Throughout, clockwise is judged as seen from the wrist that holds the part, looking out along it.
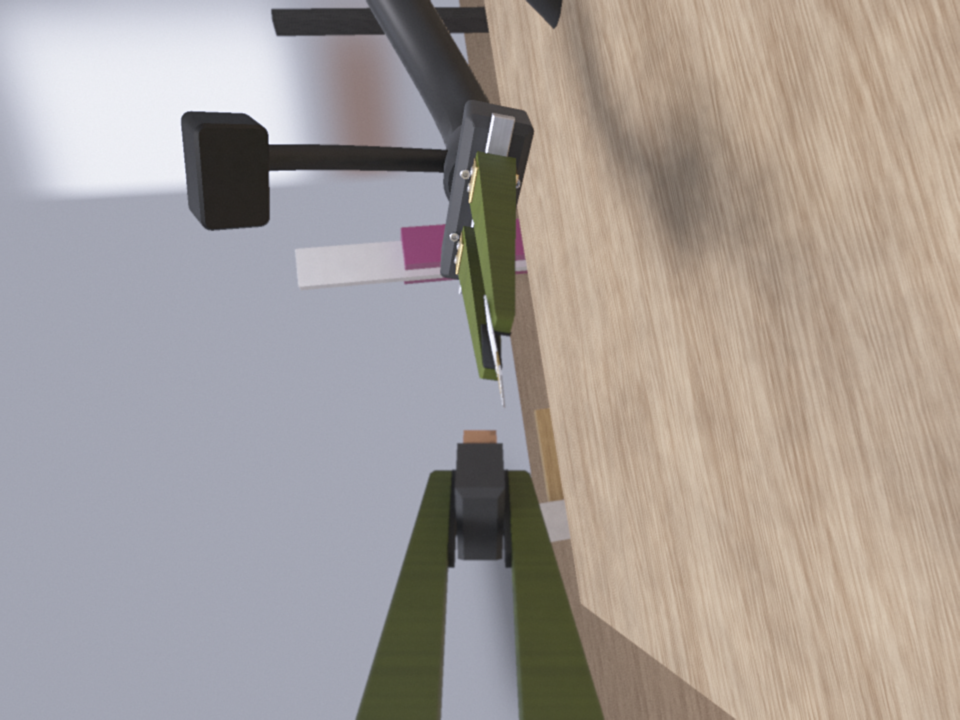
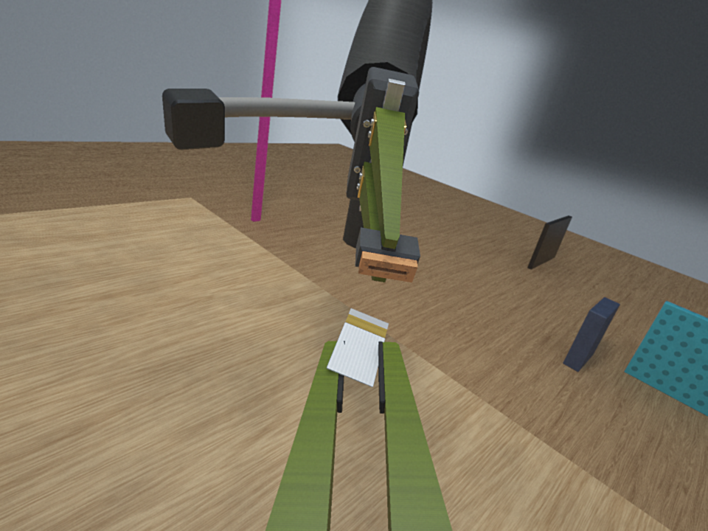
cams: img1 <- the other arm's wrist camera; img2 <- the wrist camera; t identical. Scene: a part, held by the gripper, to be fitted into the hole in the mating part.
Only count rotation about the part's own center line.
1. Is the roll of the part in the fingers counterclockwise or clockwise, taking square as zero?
clockwise
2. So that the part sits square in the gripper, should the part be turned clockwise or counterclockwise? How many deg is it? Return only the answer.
18° counterclockwise
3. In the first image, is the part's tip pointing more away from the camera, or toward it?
toward
